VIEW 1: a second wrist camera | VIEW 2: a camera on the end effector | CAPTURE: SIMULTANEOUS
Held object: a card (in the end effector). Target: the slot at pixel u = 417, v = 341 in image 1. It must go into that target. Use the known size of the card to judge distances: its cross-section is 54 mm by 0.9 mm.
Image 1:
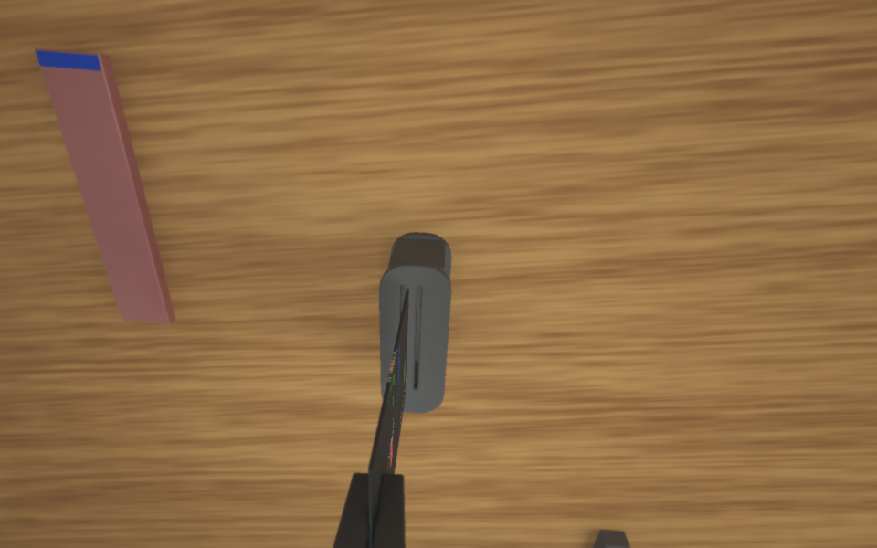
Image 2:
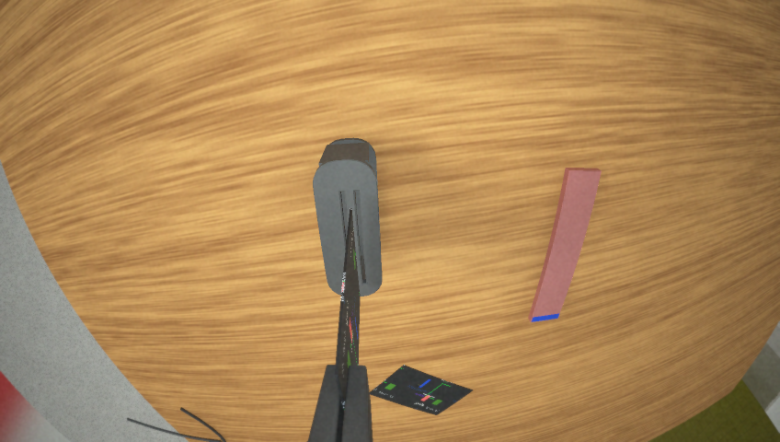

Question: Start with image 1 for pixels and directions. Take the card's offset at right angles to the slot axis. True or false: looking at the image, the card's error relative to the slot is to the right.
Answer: False
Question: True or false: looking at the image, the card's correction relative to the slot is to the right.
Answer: True
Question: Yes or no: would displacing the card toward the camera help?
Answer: No
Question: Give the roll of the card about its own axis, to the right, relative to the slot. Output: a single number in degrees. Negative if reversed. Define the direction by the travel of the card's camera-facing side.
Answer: 1
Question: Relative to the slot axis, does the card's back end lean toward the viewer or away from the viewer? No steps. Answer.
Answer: Toward
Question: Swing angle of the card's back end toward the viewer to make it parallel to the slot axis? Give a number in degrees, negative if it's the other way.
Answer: -3
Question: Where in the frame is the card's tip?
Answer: [406, 346]
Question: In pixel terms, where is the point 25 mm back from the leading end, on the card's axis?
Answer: [399, 384]
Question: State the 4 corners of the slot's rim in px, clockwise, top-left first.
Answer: [416, 288], [420, 288], [417, 388], [413, 388]
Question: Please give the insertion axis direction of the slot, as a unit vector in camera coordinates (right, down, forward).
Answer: [0.03, -0.45, 0.89]
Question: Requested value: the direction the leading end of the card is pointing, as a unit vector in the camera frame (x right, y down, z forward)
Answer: [0.03, -0.40, 0.92]
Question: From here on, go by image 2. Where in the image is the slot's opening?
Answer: [347, 241]
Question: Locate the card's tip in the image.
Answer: [355, 256]
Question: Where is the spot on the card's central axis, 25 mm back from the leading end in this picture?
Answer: [353, 291]
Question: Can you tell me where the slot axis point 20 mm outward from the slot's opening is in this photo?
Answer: [344, 265]
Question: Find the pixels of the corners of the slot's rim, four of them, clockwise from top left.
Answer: [340, 193], [344, 192], [353, 283], [350, 283]
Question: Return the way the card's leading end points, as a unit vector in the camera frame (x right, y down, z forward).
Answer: [-0.05, -0.49, 0.87]
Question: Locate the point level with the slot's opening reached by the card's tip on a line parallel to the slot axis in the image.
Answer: [355, 247]
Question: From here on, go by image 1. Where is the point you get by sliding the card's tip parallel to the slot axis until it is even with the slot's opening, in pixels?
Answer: [408, 334]
